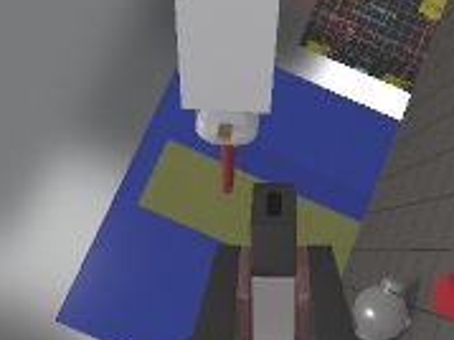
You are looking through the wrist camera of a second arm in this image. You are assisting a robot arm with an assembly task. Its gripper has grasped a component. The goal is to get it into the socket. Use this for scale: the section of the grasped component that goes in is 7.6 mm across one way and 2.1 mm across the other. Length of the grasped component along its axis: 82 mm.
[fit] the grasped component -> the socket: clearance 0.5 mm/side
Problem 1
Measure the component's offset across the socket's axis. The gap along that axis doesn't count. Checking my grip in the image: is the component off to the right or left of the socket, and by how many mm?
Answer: Left, 9.0 mm

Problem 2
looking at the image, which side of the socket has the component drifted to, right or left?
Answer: left

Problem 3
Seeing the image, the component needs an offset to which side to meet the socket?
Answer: The right

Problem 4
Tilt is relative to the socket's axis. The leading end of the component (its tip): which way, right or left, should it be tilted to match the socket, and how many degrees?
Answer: Right, 3°

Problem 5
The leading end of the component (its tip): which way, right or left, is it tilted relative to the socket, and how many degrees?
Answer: Left, 3°

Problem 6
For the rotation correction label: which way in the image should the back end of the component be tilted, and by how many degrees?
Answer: Left, 3°

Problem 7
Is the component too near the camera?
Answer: No

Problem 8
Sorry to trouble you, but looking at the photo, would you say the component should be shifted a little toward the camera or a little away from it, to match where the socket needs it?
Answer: toward

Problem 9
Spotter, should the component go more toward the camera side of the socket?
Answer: Yes
